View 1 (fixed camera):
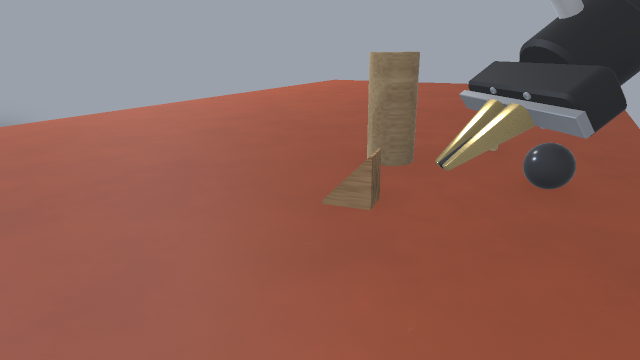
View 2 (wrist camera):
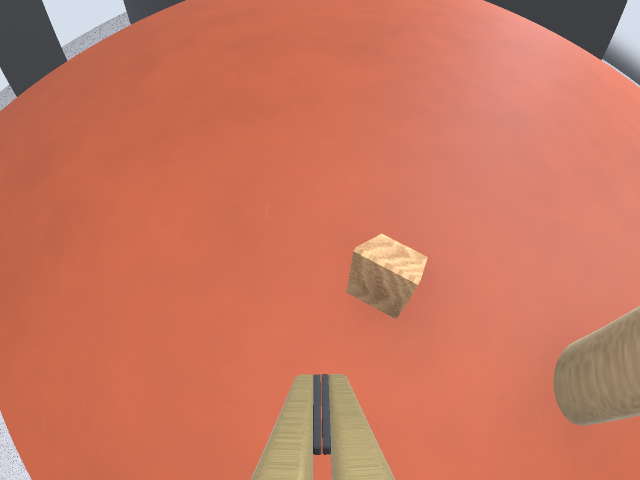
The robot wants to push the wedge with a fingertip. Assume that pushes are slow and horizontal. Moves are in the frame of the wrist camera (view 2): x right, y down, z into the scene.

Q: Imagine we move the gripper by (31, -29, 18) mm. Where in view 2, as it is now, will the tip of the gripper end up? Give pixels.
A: (406, 279)

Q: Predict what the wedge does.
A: It slides, and turns counterclockwise by about 15° (seen from above).

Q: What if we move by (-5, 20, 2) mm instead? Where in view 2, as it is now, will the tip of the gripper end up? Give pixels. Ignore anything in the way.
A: (306, 426)

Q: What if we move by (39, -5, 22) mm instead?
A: (421, 339)

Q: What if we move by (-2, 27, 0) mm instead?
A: (314, 445)
